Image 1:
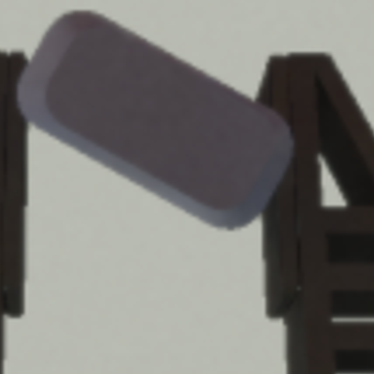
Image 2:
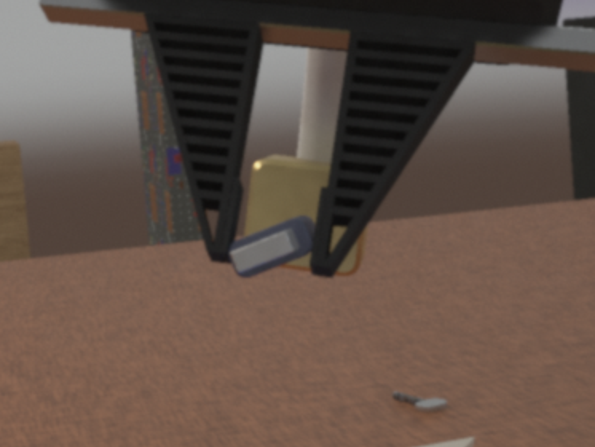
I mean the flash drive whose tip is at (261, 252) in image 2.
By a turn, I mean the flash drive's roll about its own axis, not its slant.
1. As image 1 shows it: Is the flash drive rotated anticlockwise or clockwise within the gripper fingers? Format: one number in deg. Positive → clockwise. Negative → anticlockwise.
29
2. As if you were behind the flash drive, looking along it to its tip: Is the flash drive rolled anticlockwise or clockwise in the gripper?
Clockwise
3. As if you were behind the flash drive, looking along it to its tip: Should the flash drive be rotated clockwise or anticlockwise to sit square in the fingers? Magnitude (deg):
29 deg anticlockwise
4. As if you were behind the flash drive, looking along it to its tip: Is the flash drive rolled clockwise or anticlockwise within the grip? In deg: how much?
29 deg clockwise
